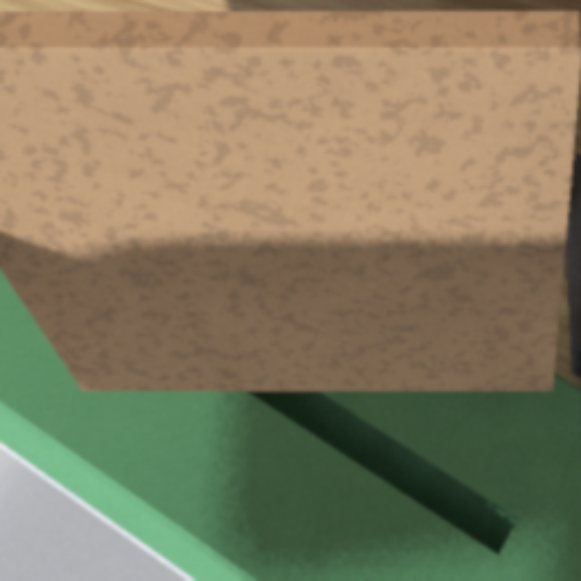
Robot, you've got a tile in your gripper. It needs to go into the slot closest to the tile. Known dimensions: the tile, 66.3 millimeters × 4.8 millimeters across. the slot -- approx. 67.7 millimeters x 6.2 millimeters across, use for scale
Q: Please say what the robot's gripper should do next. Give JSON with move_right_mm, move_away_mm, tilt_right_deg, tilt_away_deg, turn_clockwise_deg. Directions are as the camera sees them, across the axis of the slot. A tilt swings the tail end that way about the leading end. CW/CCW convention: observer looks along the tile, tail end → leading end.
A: {"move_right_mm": 0.8, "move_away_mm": 1.2, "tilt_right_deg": 7, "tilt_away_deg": -5, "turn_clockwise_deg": 30}
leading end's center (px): (319, 375)
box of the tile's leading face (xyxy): [83, 359, 552, 391]
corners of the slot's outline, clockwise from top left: (169, 295), (518, 518), (498, 555), (144, 324)
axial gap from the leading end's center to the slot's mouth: 22.4 mm
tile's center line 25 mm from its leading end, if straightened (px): (318, 303)
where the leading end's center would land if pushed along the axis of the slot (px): (320, 426)
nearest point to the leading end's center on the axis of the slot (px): (325, 367)
